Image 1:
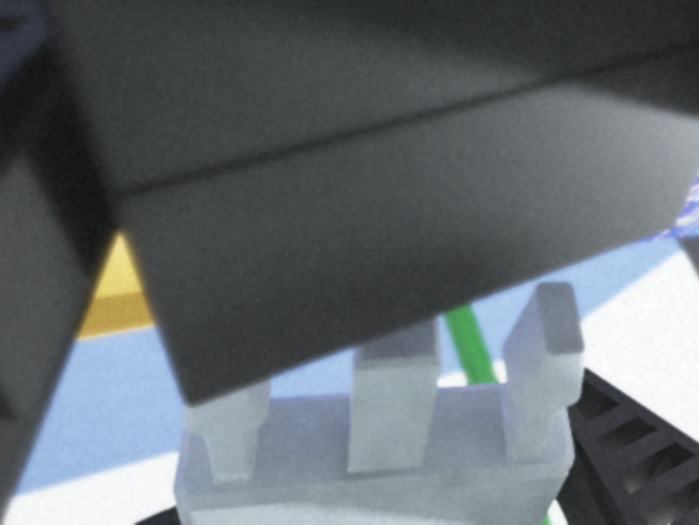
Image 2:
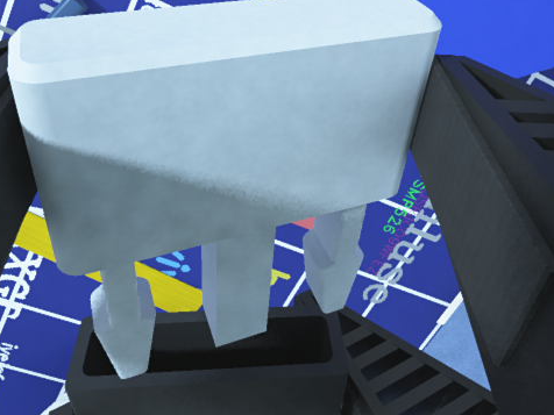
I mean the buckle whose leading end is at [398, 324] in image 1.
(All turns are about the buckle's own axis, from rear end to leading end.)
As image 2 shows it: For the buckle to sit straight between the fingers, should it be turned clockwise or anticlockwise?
clockwise
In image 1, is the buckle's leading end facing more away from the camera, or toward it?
toward
